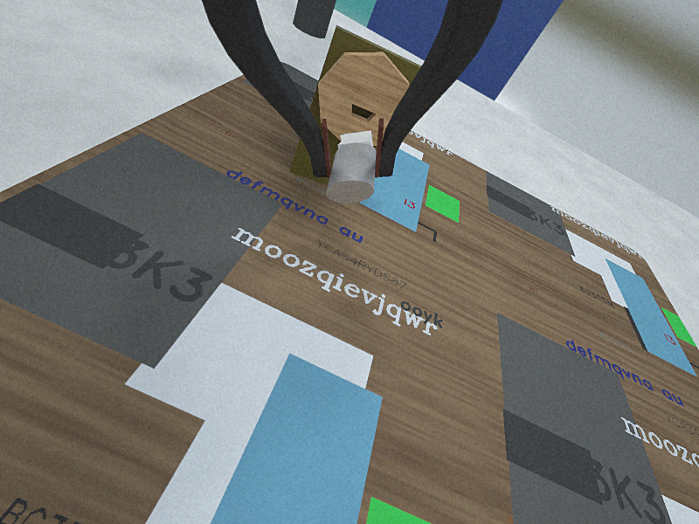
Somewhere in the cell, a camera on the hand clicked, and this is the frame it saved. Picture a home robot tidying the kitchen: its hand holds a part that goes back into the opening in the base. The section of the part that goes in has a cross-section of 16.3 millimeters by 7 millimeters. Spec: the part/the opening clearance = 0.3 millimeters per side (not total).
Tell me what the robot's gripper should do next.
Tilt the part's back end 3.3° to the right, pivoting on its tip. Turn it 31.5° clockwise, as seen from its back end. Shift the part 2 mm to the right and 6 mm toward the viewer. Then push it straight in.
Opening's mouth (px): (361, 114)
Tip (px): (358, 137)
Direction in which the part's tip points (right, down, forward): [0.09, -0.69, 0.72]
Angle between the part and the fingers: 66.4°
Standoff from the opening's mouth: 20 mm
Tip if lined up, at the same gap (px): (361, 128)
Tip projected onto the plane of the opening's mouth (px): (358, 123)
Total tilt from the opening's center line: 3.8°
